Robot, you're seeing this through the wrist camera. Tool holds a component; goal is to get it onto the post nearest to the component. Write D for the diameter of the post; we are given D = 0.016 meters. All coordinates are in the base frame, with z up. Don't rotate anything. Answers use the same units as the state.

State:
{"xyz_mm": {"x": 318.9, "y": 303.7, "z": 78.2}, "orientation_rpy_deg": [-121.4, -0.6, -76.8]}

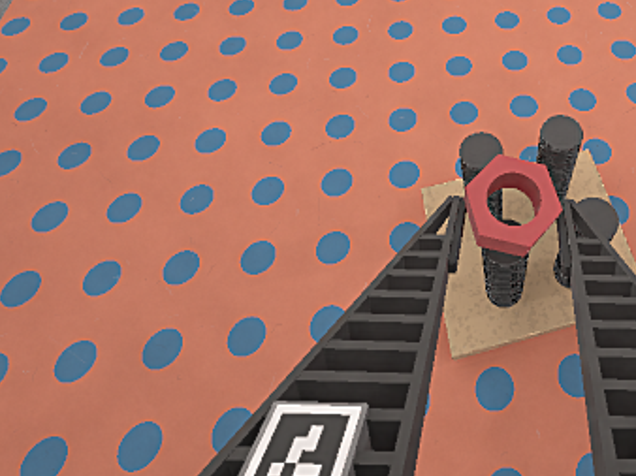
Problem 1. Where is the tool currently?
{"x": 318.9, "y": 303.7, "z": 78.2}

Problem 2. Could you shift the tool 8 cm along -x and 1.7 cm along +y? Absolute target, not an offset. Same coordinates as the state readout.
{"x": 238.9, "y": 320.7, "z": 78.2}

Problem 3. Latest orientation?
[-121.4, -0.6, -76.8]
